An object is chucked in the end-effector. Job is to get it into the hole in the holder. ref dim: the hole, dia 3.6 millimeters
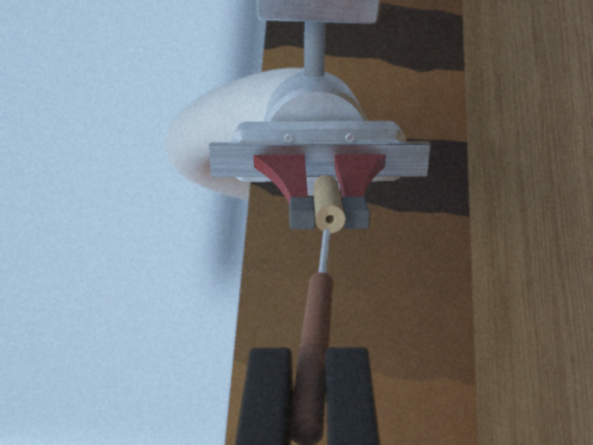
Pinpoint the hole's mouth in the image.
(330, 219)
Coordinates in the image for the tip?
(327, 228)
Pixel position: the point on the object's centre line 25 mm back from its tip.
(323, 258)
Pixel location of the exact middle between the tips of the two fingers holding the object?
(309, 371)
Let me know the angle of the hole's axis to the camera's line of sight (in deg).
22.8
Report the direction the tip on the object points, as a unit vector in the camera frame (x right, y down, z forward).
[0.10, -0.39, 0.92]
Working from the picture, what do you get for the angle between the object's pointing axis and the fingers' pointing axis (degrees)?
6.0
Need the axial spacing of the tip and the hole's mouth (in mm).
12
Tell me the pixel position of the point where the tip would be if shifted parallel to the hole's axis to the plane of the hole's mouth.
(325, 216)
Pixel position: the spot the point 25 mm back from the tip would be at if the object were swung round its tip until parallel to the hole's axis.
(330, 258)
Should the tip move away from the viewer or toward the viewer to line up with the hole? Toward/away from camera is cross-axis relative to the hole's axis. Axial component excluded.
Away
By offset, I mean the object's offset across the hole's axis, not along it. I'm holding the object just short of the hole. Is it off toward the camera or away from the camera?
It's off toward the camera.
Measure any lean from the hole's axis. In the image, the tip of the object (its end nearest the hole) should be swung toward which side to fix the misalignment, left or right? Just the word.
left
